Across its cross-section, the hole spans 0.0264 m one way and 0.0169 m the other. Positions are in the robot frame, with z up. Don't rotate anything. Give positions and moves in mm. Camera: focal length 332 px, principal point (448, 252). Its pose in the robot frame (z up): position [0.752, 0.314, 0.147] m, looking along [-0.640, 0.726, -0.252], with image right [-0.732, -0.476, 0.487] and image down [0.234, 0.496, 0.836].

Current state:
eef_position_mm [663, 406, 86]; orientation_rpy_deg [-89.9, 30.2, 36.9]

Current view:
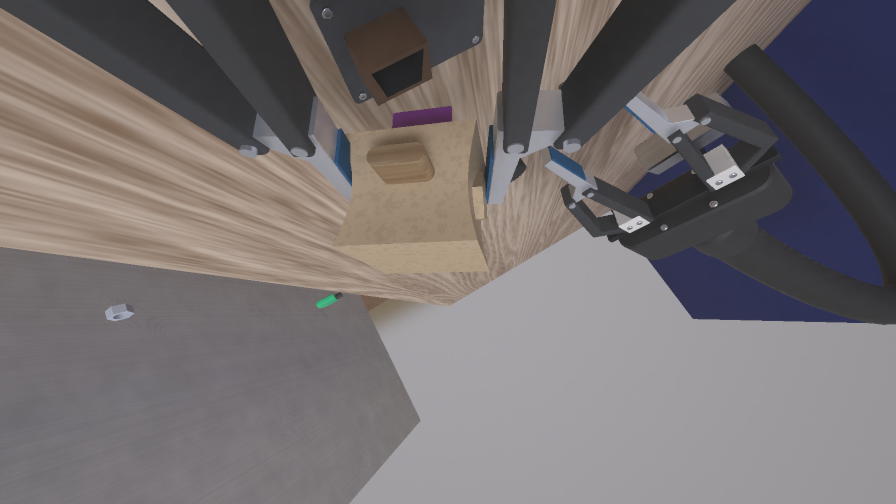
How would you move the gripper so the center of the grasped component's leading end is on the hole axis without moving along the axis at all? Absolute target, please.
[656, 410, 86]
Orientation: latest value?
[-89.9, 30.2, 36.9]
